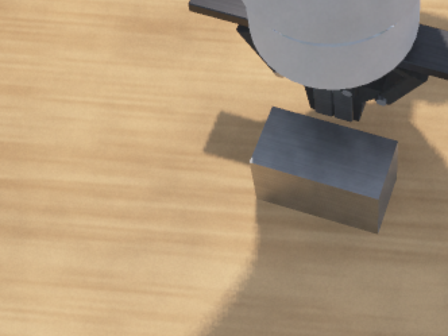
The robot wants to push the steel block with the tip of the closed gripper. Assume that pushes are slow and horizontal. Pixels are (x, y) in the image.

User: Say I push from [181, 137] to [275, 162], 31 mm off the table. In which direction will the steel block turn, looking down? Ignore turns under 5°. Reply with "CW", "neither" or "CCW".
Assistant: CCW
